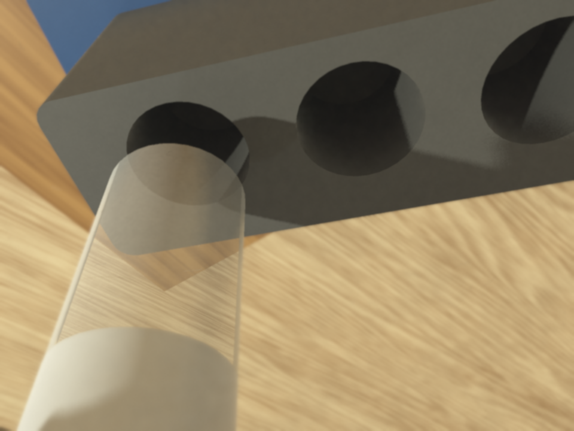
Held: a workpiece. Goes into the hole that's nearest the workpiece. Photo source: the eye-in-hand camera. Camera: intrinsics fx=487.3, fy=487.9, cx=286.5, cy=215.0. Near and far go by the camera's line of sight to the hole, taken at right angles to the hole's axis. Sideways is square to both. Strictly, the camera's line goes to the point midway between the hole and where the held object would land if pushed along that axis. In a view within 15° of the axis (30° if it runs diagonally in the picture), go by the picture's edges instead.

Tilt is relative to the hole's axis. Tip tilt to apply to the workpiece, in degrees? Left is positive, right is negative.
-3°

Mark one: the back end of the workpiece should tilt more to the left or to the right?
left

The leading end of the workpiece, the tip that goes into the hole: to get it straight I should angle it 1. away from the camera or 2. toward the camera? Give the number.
1

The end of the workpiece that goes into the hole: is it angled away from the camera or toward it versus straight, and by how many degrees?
Toward the camera, 2°

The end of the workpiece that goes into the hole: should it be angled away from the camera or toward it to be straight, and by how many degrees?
Away from the camera, 2°
